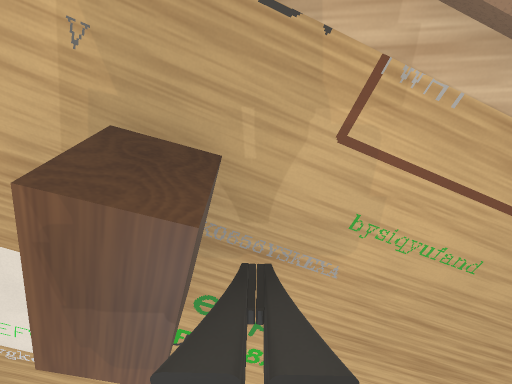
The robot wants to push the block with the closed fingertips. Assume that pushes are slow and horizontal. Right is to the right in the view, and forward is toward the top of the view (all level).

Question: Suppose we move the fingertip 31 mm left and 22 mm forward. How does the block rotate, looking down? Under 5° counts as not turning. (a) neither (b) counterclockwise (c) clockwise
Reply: b

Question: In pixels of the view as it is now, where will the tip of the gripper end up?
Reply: [149, 214]

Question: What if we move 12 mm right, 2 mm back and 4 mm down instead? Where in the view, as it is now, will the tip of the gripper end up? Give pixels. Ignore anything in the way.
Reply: [290, 267]
